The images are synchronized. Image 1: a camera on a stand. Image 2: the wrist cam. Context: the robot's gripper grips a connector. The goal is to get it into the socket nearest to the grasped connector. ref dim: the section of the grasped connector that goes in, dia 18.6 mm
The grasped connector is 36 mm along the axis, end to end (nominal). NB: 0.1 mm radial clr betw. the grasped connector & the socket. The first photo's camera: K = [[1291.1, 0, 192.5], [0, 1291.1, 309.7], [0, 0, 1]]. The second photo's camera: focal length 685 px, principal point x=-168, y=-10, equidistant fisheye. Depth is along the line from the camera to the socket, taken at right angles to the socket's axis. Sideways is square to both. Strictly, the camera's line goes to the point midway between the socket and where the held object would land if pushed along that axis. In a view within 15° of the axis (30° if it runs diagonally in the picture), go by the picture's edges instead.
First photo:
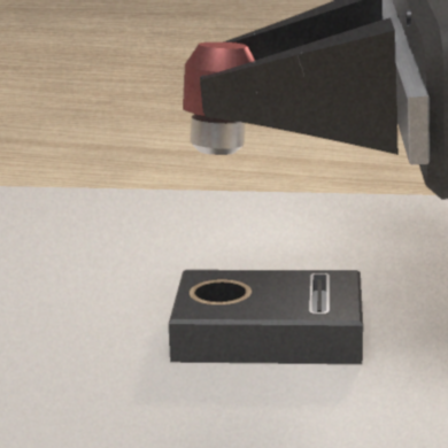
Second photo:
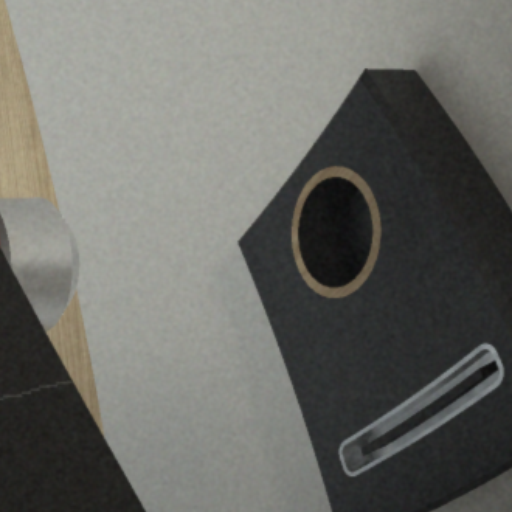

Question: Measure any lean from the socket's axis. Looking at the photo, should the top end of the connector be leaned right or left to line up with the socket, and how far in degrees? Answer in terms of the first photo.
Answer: Left, 5°

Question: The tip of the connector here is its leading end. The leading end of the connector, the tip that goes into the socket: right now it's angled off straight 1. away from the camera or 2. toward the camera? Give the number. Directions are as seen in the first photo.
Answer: 2

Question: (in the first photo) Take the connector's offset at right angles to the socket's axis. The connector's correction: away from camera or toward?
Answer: Away from the camera.
